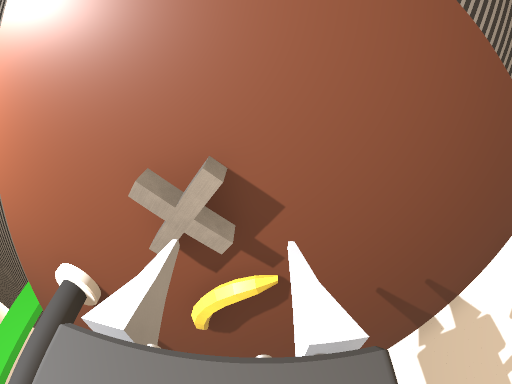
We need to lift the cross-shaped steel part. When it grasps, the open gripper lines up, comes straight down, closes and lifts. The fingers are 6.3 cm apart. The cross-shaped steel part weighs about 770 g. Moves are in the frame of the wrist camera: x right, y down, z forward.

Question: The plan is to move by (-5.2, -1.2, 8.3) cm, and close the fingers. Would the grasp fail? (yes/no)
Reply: no
